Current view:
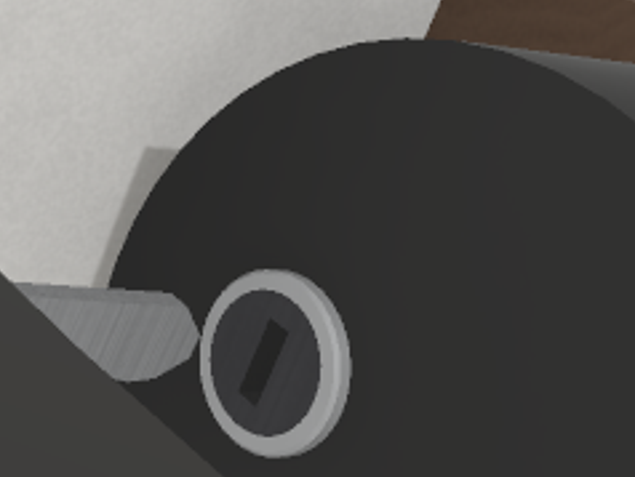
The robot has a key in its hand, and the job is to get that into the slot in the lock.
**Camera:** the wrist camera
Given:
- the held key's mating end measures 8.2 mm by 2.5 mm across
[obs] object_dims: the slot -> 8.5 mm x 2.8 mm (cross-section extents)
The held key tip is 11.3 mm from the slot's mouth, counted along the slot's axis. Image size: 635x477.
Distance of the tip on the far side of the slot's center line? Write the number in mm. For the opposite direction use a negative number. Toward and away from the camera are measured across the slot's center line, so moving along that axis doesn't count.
-1.9
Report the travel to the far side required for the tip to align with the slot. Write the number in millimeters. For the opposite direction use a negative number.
1.9
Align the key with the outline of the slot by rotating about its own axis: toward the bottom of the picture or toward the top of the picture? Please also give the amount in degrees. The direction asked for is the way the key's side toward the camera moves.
Up, 2 degrees
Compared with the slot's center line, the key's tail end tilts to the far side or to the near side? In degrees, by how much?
Near side, 1 degree
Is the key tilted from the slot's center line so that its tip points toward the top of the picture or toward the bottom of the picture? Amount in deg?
Down, 2 degrees
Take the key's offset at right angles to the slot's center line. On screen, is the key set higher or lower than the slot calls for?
higher
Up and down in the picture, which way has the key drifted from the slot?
Up
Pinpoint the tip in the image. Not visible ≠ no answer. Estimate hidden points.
x=186, y=339
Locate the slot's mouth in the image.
x=263, y=362
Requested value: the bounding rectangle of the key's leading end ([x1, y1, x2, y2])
[173, 321, 200, 358]
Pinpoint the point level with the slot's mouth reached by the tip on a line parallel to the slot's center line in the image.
x=277, y=340
